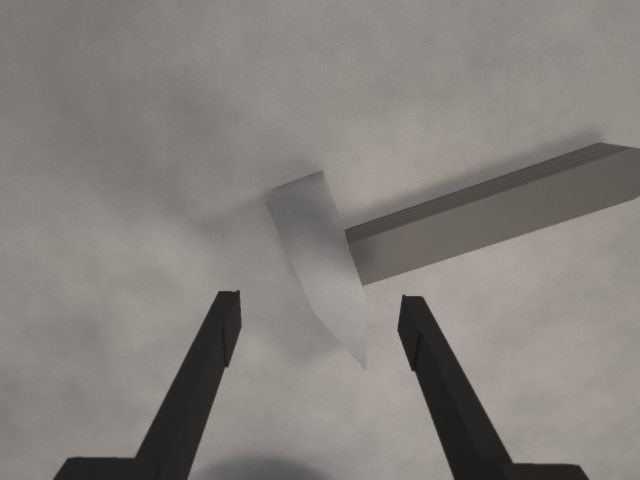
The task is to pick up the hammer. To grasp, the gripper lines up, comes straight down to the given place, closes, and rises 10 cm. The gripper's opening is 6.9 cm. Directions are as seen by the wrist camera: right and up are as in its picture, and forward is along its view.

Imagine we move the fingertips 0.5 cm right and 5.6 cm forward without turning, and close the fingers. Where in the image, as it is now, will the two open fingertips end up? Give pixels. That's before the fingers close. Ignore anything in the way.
(270, 289) and (385, 292)

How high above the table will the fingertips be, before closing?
1.0 cm

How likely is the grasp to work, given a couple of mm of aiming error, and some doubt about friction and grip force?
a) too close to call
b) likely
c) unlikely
b

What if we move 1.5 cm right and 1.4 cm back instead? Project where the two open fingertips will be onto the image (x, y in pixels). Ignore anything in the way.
(270, 315) and (445, 320)

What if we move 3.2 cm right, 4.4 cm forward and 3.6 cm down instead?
(315, 358) and (438, 360)

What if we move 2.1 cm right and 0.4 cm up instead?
(289, 298) and (447, 302)

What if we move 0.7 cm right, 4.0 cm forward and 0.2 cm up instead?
(270, 289) and (395, 292)

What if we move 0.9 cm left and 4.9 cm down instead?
(220, 422) and (378, 425)

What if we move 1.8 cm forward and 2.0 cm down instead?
(249, 341) and (391, 345)

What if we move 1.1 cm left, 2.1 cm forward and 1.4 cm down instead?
(229, 328) and (368, 331)

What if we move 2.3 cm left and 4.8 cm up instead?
(188, 196) and (347, 201)
